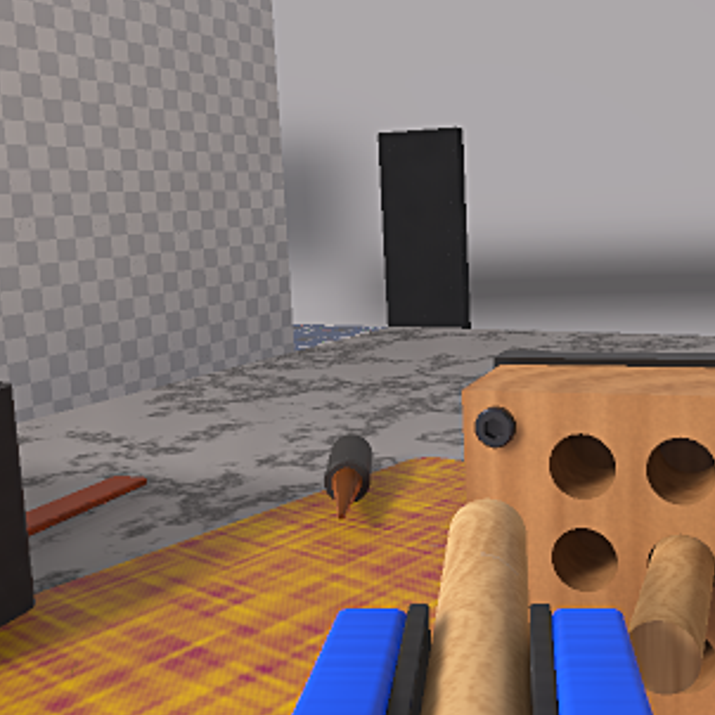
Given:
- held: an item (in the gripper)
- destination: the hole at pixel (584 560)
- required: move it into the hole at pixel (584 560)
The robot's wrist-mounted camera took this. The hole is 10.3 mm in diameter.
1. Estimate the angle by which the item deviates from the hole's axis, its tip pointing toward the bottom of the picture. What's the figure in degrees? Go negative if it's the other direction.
-4

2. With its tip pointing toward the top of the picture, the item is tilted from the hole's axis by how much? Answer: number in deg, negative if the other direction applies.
4

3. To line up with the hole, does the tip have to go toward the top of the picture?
no

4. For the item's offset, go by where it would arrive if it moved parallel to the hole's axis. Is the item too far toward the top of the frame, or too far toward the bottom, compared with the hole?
Too far toward the top

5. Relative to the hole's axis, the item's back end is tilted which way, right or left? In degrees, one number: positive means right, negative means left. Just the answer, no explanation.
15

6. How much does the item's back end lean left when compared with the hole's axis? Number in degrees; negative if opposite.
-15
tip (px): (487, 535)
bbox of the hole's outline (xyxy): [551, 528, 617, 592]
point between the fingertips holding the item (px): (480, 652)
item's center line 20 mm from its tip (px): (482, 619)
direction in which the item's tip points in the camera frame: [0.03, -0.21, 0.98]
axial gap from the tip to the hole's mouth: 32 mm
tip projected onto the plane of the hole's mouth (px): (546, 463)
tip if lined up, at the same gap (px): (536, 657)
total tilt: 15 degrees
